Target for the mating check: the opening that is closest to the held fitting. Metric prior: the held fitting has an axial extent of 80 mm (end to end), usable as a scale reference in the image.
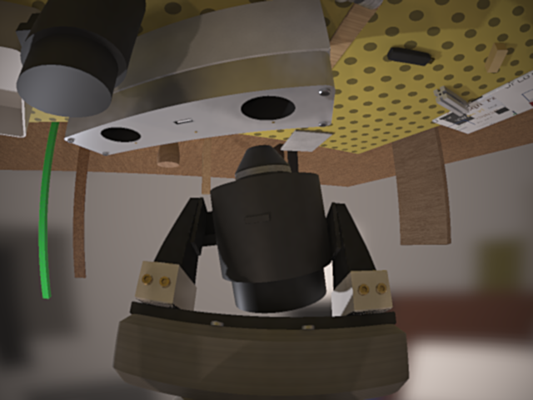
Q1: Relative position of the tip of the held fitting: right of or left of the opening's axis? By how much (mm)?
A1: left, 5 mm
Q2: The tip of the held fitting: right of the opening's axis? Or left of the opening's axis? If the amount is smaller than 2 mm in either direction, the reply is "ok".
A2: left
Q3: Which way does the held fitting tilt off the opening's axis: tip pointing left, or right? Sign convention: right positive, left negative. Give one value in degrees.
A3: -7
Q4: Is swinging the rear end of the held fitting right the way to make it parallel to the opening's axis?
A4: no
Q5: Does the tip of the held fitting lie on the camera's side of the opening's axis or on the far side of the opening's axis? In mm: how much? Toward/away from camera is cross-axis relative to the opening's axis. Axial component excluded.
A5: far side, 1 mm
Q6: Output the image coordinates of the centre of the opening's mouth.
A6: (268, 109)
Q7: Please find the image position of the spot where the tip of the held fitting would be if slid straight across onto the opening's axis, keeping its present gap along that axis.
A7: (269, 148)
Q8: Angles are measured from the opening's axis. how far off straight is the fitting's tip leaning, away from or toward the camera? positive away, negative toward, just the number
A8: -2°
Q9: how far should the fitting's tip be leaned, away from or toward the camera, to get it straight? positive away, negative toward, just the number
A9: +2°
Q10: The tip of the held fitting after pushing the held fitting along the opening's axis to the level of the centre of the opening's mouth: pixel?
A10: (258, 110)
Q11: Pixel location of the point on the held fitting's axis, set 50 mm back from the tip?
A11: (272, 241)
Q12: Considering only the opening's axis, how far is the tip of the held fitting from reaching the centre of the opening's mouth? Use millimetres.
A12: 24 mm
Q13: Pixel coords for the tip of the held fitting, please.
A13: (259, 149)
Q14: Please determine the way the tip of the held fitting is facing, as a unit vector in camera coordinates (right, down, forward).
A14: [-0.14, -0.99, 0.08]
